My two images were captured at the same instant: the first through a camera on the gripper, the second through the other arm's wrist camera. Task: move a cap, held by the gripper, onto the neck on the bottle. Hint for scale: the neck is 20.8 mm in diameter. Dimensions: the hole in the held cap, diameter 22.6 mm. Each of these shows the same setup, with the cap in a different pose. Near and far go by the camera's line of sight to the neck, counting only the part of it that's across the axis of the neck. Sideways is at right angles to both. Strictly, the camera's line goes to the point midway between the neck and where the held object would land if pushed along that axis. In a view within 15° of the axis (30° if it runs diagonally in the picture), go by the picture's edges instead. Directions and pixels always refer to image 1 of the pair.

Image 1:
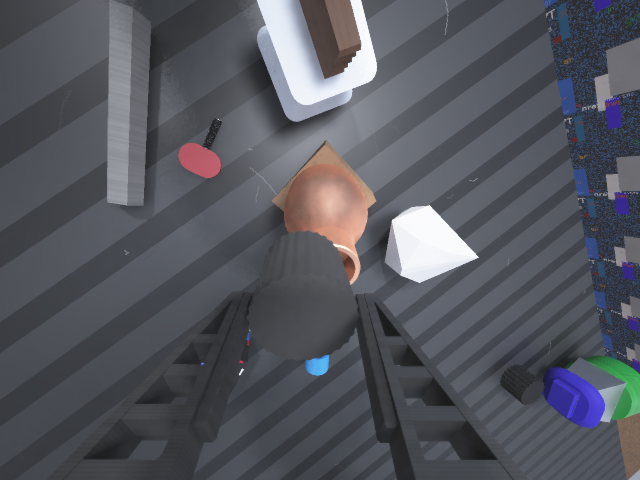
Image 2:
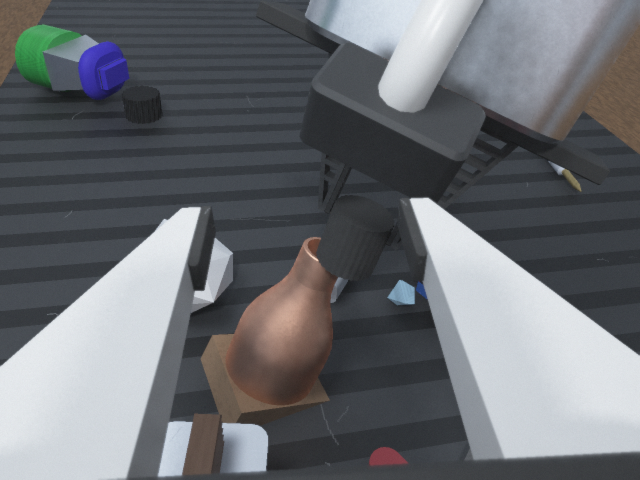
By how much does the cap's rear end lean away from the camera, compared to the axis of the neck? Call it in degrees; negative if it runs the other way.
-5
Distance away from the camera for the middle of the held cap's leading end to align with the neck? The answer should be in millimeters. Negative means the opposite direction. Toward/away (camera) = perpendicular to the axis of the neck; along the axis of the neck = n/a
3
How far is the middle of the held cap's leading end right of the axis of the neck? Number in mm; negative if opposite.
-10
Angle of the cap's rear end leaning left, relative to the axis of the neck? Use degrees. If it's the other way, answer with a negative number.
-3

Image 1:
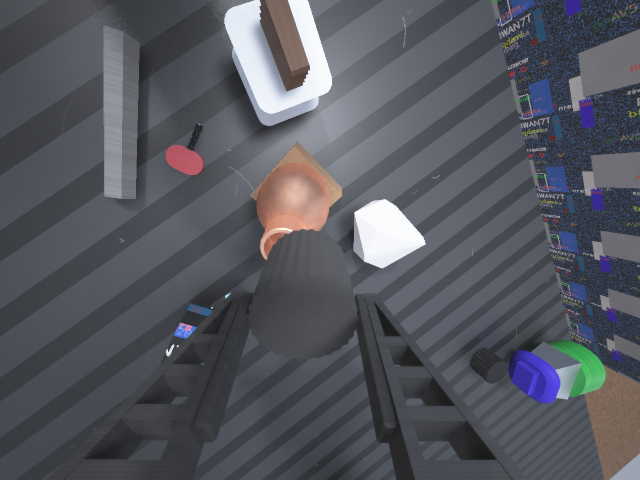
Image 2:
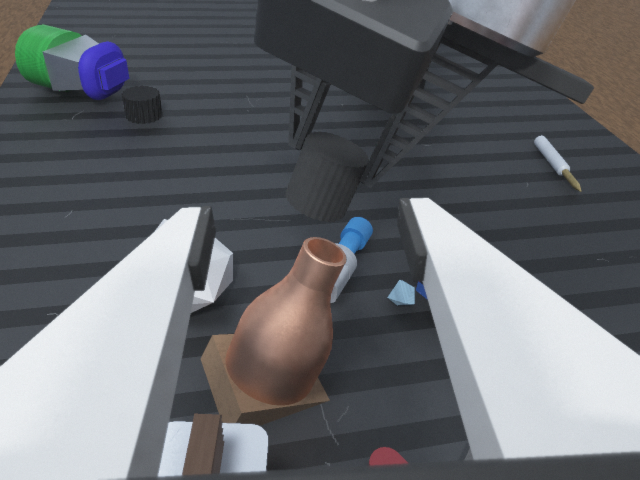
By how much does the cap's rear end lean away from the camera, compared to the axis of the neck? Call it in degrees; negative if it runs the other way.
-4
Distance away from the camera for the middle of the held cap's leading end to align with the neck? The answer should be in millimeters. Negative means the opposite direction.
10
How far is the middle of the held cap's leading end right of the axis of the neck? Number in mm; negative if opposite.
10
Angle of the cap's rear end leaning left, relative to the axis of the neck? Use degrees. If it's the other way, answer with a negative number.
0

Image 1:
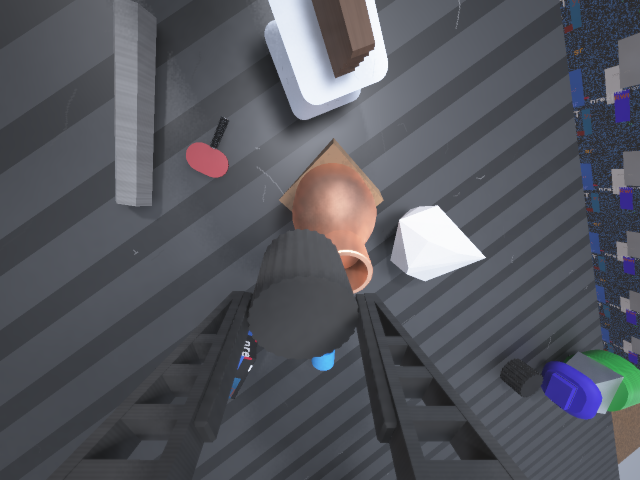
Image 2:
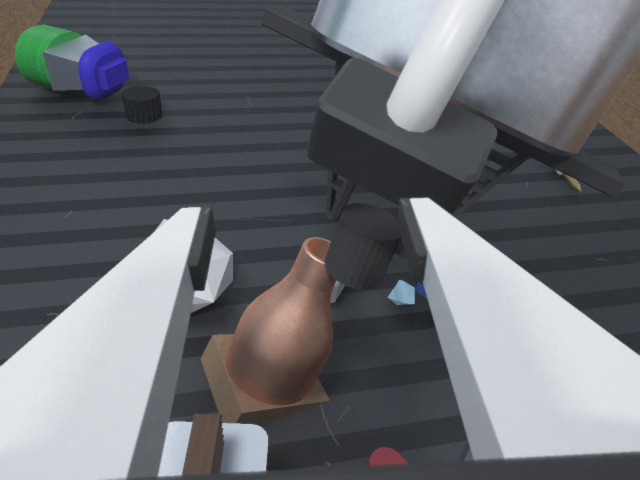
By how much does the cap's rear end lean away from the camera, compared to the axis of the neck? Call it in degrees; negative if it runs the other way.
-5
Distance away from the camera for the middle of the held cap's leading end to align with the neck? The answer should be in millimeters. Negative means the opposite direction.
7
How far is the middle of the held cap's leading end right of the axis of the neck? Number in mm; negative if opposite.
-14
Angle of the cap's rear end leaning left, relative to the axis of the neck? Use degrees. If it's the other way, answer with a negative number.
-5

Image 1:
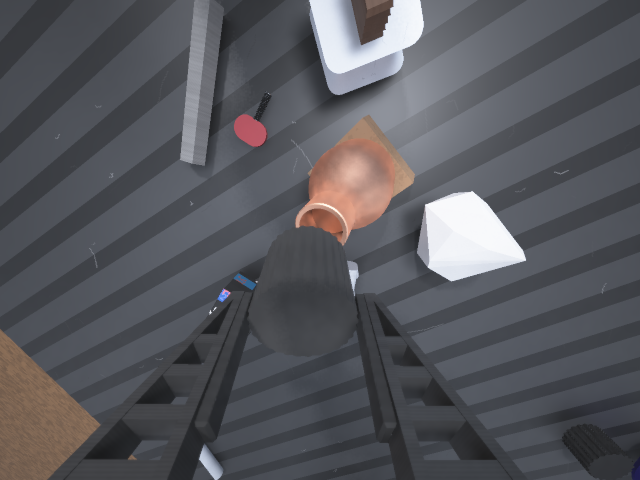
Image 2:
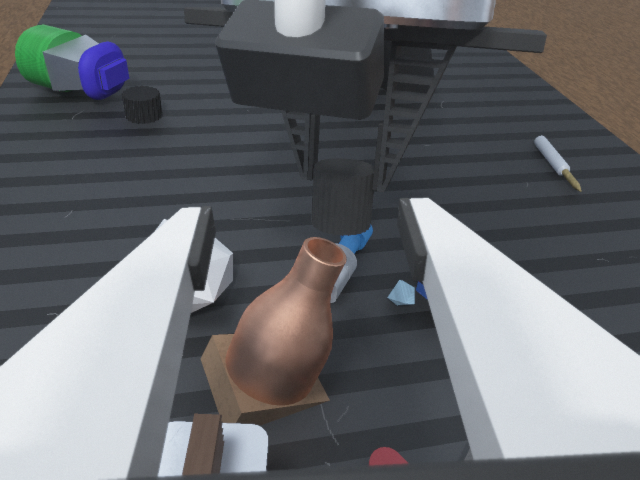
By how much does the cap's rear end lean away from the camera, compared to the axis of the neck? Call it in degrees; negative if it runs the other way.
-10
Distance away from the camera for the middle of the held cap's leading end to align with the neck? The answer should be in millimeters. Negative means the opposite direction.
-5
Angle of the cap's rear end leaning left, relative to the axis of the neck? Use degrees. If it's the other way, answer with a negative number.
-17
